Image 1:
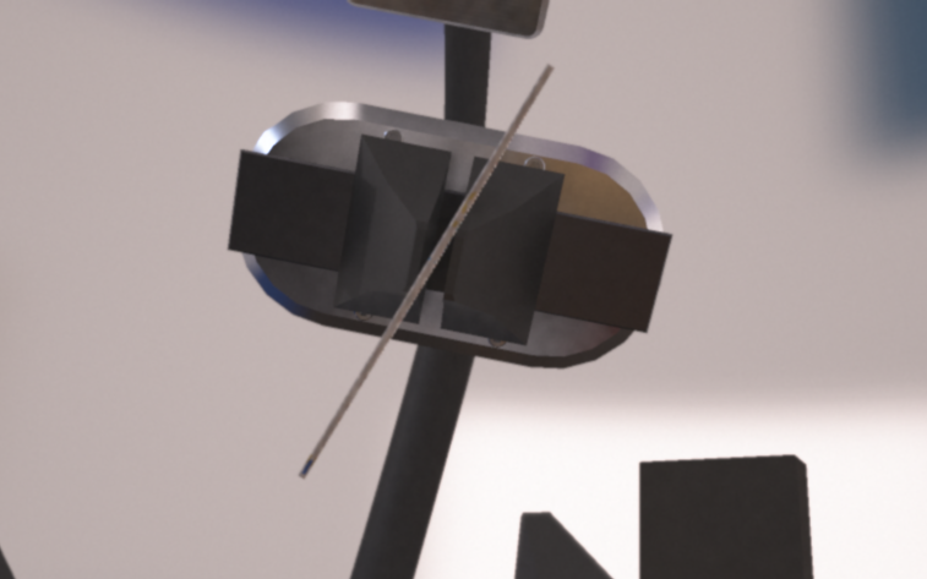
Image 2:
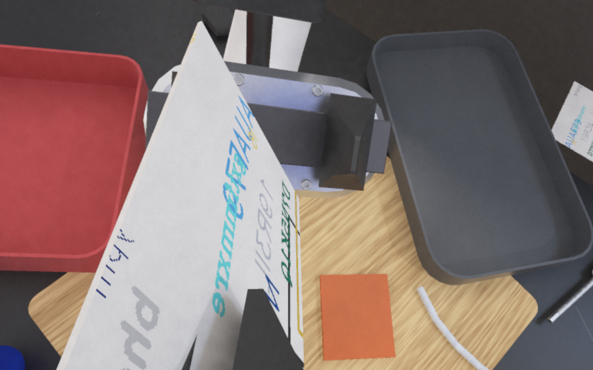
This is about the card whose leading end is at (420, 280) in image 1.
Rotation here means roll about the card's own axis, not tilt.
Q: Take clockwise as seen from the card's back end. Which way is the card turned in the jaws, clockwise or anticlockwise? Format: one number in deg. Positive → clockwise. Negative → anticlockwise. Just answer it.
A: -20

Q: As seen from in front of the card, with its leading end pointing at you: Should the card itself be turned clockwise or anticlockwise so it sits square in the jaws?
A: Anticlockwise
